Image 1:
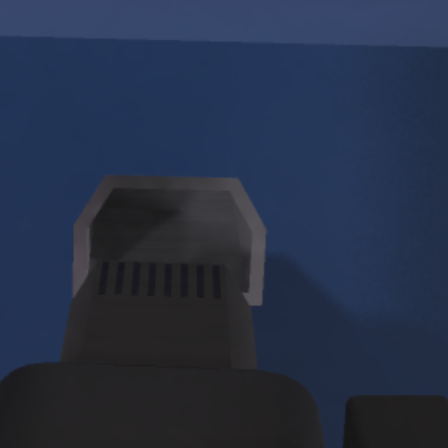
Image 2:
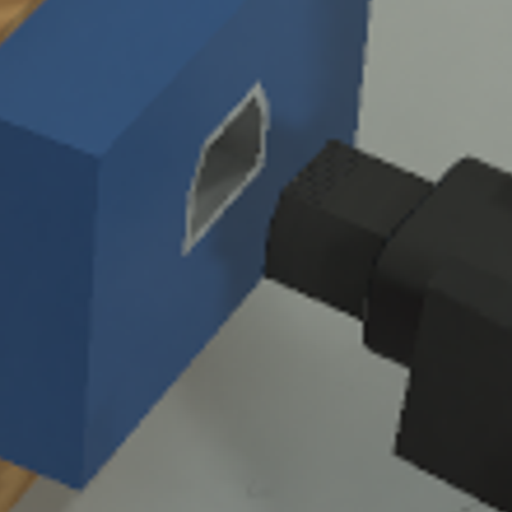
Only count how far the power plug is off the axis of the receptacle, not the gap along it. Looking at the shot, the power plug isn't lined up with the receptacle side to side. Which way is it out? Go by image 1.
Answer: Left

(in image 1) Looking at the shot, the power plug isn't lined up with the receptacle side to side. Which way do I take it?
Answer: Right

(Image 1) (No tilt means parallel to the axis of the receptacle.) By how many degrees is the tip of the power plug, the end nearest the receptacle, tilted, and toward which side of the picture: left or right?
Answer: 3° to the right

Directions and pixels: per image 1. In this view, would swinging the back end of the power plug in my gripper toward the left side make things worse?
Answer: Yes

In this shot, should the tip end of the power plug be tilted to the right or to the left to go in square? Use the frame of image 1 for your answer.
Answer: It should be tilted to the left.

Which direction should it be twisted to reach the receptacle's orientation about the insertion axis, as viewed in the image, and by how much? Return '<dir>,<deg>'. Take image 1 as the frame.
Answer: clockwise,2
